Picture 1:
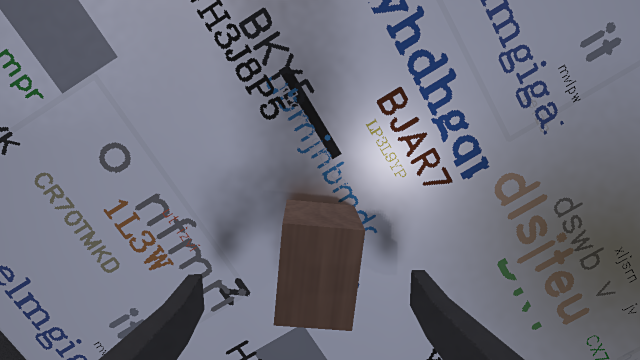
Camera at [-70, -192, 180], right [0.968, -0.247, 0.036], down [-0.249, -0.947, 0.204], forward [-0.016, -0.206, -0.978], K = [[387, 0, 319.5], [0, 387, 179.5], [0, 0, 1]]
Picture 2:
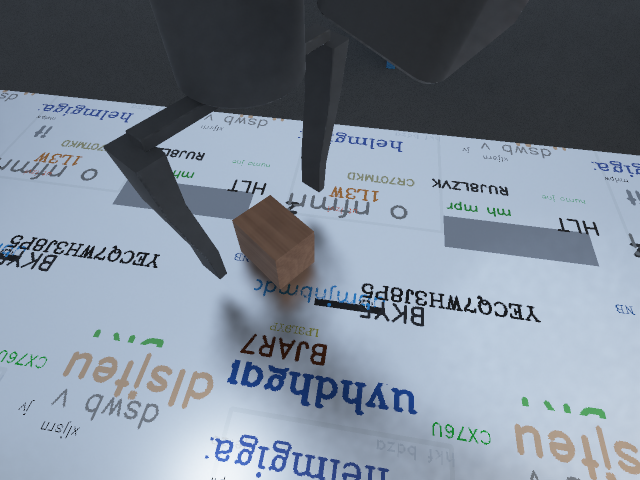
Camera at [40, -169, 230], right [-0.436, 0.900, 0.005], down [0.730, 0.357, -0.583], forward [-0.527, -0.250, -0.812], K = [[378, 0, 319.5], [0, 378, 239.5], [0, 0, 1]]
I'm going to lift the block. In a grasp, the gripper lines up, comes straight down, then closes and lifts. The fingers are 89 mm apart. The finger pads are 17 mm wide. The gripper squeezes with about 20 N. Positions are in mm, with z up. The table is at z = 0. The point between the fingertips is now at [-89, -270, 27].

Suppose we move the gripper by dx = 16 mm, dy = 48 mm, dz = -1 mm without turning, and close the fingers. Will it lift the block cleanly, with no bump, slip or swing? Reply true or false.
false
